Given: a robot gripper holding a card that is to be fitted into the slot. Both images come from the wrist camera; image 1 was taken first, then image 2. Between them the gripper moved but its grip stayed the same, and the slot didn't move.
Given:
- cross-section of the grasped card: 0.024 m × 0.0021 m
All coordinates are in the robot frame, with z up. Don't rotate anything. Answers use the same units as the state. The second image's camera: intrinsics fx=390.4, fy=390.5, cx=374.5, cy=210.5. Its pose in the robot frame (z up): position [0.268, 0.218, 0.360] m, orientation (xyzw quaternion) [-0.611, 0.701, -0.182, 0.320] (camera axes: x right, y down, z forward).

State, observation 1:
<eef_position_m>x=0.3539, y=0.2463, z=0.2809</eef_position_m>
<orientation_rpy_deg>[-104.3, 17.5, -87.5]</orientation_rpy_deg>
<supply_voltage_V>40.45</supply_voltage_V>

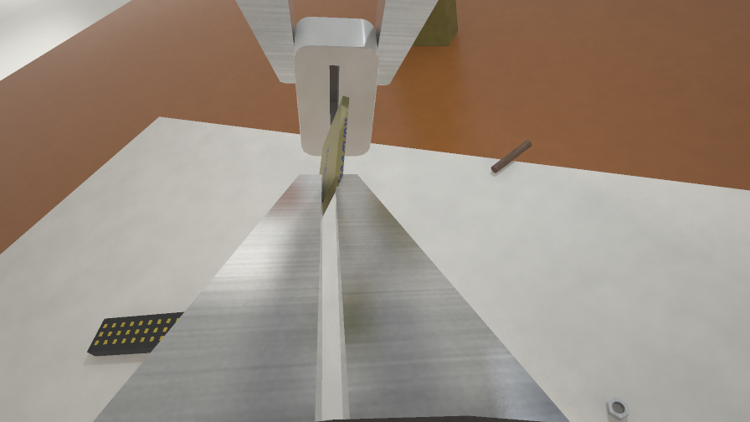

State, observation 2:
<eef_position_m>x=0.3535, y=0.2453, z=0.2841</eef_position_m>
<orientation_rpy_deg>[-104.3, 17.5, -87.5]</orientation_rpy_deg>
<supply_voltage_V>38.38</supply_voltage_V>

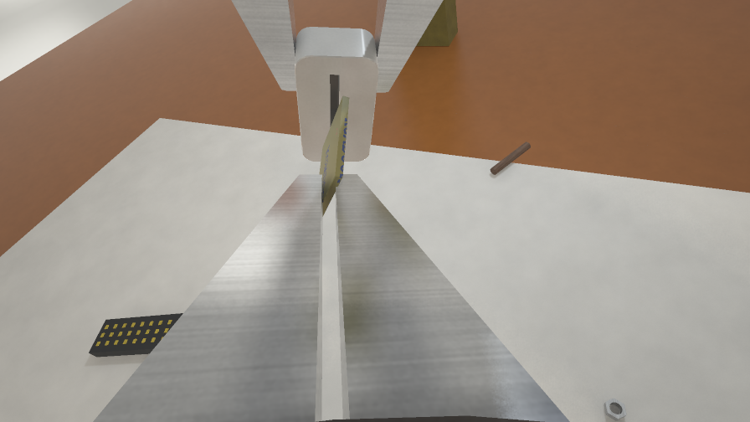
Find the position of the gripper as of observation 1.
x=0.3539, y=0.2463, z=0.2809
